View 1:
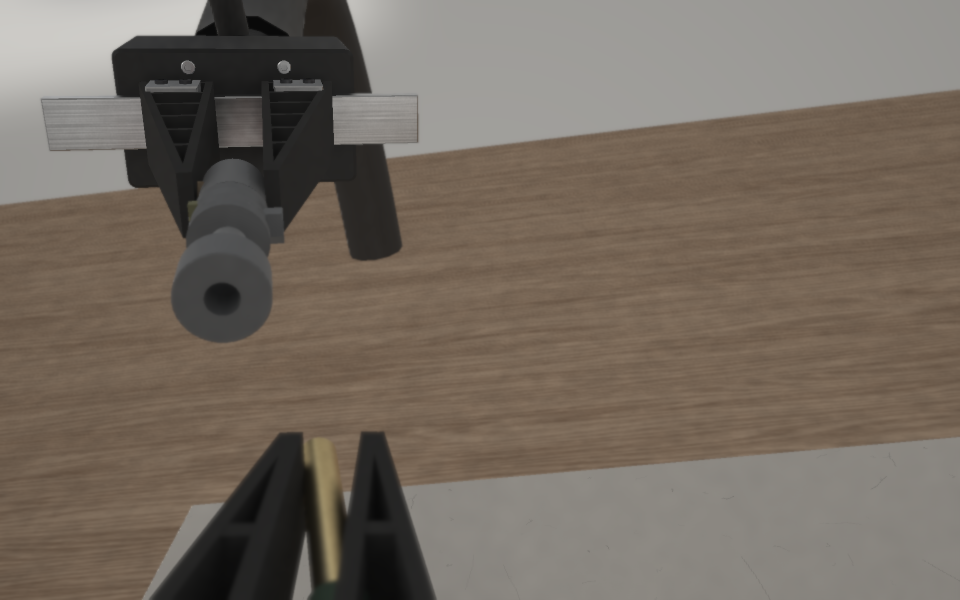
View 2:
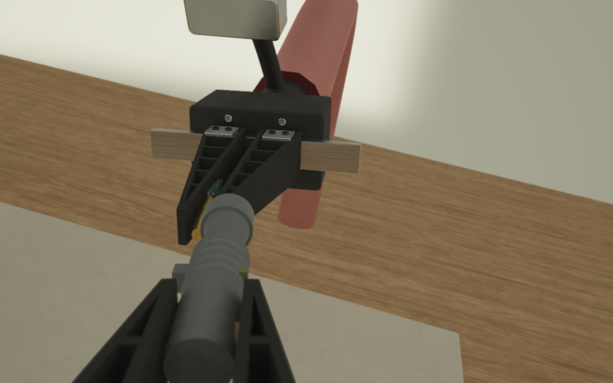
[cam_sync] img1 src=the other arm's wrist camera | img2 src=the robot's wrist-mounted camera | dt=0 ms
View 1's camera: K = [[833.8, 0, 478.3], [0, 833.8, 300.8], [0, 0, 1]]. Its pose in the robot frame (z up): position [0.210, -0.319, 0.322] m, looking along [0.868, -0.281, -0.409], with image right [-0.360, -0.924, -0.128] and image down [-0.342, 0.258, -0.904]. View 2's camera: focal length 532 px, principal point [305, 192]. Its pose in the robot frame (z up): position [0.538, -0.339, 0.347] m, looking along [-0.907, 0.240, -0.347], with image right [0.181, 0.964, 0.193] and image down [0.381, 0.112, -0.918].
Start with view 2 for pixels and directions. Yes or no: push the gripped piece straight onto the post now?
No. Shift the gripped piece 9.7 mm left and 22.9 mm away from the camera. Then guide it straight on.
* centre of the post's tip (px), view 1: [317, 453]
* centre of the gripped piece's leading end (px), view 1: [222, 299]
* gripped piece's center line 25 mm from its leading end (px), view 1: [227, 255]
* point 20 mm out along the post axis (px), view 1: [310, 398]
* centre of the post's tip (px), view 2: [199, 234]
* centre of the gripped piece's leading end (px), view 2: [229, 216]
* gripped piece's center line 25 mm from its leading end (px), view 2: [223, 247]
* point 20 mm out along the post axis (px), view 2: [192, 258]
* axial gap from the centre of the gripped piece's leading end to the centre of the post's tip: 24.5 mm
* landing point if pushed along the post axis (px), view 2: [234, 191]
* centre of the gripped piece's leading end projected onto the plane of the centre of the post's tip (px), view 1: [216, 354]
